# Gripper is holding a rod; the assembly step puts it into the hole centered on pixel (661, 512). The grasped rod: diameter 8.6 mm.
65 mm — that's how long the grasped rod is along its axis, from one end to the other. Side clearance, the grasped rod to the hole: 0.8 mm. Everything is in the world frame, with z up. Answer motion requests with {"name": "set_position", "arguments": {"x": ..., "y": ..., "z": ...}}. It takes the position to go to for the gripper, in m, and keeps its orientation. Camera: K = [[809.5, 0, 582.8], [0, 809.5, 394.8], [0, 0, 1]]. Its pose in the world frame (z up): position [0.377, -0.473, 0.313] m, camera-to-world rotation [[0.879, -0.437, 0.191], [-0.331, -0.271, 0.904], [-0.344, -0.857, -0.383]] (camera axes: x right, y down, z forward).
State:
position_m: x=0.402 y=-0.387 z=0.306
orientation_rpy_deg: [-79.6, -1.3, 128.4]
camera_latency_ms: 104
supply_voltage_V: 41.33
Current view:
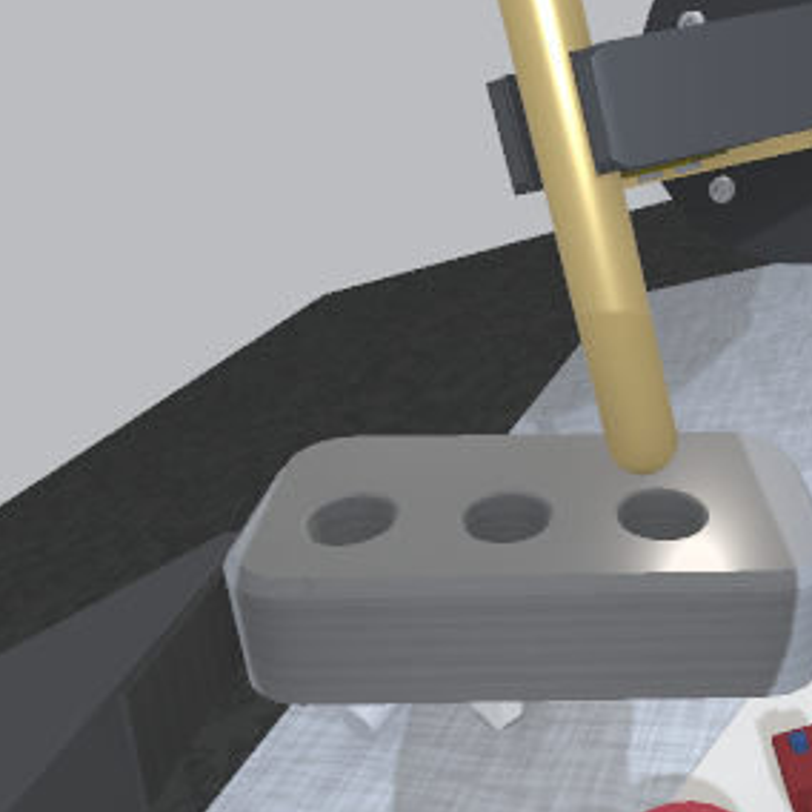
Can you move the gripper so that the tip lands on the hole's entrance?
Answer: {"name": "set_position", "arguments": {"x": 0.400, "y": -0.393, "z": 0.304}}
